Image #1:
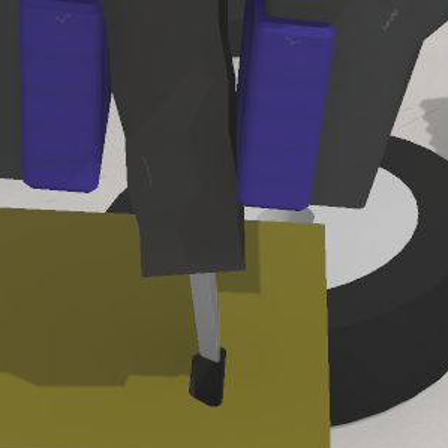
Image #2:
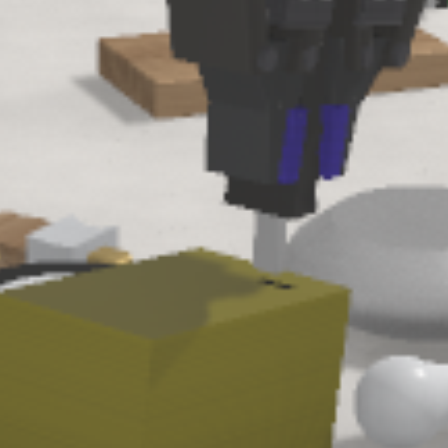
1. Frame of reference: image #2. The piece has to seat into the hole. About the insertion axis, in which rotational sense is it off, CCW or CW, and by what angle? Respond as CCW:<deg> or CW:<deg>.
CCW:3

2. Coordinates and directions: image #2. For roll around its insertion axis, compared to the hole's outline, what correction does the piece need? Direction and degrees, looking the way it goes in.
Clockwise 3°

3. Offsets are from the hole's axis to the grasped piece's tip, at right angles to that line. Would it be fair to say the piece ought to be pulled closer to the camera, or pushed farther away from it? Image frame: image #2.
pulled

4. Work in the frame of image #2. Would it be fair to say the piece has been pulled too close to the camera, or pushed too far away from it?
pushed

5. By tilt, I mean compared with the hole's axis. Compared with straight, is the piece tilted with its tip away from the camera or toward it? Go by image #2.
It's tilted with its tip away from the camera.

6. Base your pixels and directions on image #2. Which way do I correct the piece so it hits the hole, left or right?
right

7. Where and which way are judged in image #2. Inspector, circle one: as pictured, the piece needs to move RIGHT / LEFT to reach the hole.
Right

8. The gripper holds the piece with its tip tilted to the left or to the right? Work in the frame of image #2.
The tip is tilted to the right.
